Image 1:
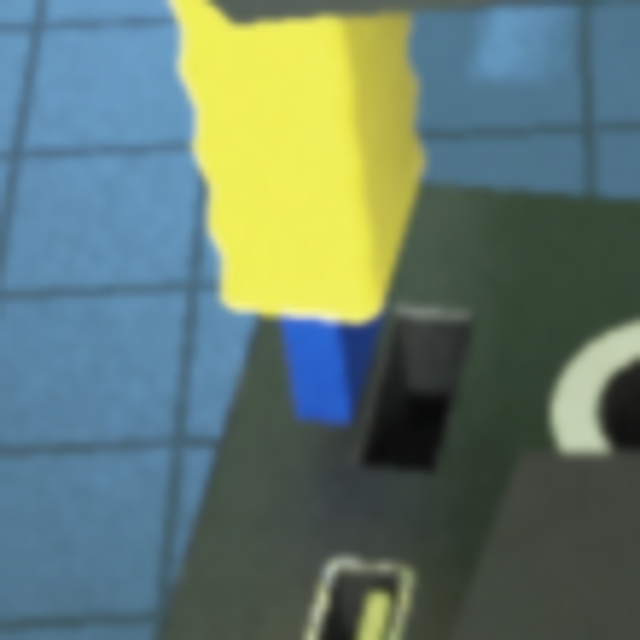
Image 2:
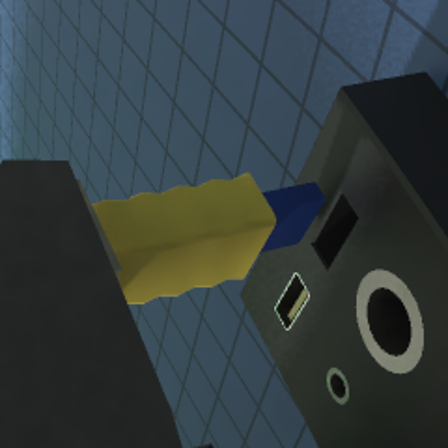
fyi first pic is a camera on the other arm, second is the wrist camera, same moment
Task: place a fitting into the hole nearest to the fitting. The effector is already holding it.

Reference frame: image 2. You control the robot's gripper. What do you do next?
Swing the fitting's rear end 3 degrees away from the camera, pivoting on its leading end. Move the fitting 4.2 mm down in the image and 2.5 mm toward the camera. Then slide it straight in.
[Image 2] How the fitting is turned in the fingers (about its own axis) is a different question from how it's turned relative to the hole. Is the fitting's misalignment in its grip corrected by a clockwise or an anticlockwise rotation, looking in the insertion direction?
Anticlockwise
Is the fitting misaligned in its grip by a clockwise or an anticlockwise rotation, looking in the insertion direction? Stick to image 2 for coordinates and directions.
Clockwise
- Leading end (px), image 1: [345, 359]
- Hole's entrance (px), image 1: [415, 387]
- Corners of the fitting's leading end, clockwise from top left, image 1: [339, 299], [386, 303], [351, 423], [301, 418]
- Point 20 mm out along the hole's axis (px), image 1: [387, 190]
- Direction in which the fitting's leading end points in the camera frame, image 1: [0.01, 0.68, 0.73]
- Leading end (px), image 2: [307, 212]
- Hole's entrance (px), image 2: [333, 231]
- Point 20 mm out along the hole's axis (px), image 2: [232, 259]
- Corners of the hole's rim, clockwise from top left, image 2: [340, 192], [356, 218], [326, 268], [312, 243]
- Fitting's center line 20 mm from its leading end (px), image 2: [208, 235]
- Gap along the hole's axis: 2.5 mm
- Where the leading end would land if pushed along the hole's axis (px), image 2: [319, 209]
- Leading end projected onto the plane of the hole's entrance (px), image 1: [349, 382]
